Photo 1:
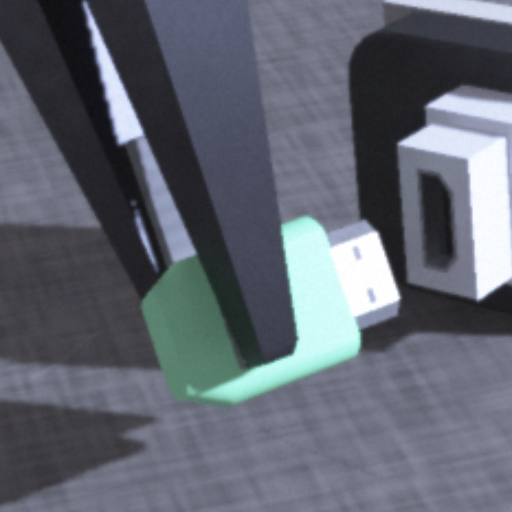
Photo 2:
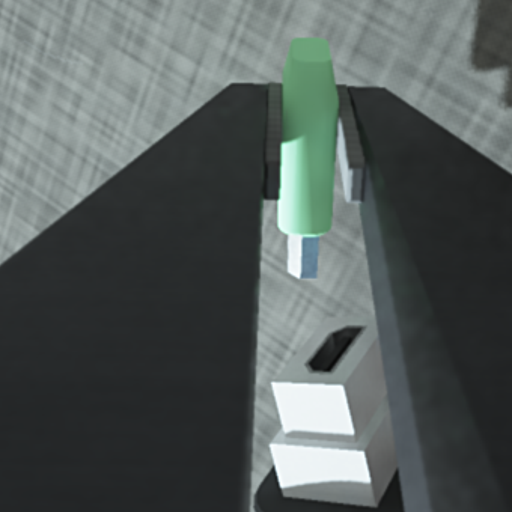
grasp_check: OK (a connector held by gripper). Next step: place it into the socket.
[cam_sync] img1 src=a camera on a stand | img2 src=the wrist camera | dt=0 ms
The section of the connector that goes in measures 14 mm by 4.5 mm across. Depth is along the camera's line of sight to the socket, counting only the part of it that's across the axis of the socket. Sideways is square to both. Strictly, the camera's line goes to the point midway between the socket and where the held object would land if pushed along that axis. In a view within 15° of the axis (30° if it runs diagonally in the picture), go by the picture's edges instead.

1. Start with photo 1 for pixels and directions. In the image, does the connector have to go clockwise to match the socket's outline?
Yes.
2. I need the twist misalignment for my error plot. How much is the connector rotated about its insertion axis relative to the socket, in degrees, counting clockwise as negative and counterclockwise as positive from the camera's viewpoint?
26.2°
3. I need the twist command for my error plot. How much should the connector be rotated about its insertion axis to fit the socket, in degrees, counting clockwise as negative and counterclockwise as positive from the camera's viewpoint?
-26.2°
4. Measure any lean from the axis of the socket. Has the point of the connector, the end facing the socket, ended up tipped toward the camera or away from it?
Toward the camera
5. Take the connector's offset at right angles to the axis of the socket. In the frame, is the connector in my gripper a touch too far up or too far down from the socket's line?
down
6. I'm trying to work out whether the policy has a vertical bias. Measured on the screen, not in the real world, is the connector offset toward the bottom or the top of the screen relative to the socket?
Bottom
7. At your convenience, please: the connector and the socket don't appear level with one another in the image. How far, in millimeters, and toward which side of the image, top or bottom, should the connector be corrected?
Toward the top, 1.1 mm
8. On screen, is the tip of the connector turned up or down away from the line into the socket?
down
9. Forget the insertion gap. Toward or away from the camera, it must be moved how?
Away from the camera
